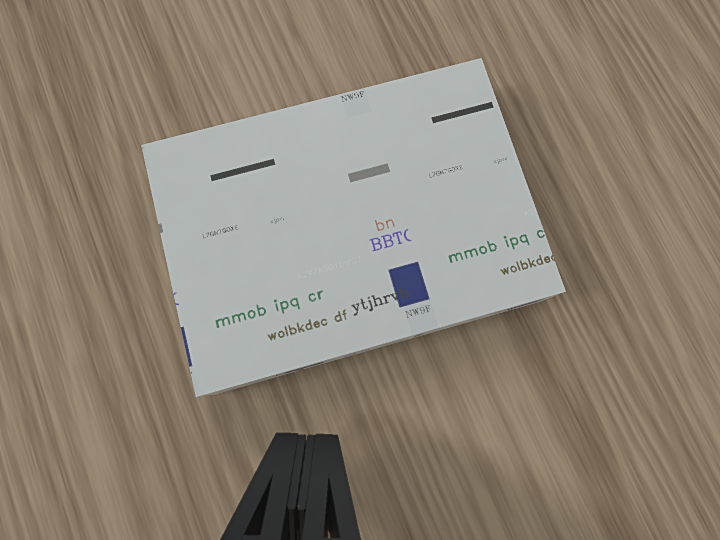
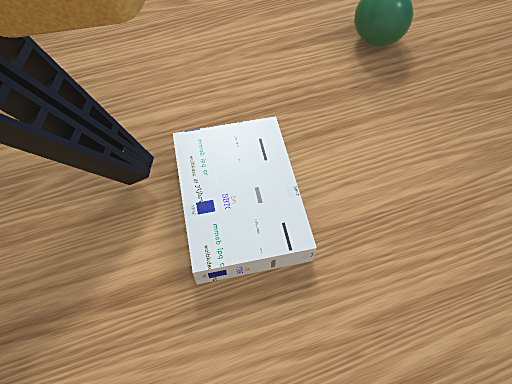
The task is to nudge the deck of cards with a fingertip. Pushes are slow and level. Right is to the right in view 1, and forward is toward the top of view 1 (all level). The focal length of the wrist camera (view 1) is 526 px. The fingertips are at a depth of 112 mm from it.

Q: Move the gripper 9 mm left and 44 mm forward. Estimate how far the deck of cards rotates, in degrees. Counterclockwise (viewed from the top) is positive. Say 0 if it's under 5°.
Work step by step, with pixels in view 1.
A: The push goes from (307, 461) to (272, 257).
In view 1, it goes mostly up.
The center of mass is at (348, 226).
The push's line passes left of the center of mass.
Pushing up, left of the center of mass, turns it clockwise.
Answer: -28

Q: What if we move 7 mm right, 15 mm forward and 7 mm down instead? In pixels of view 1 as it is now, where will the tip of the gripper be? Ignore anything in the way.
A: (341, 385)

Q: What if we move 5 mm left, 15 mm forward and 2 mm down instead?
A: (288, 388)
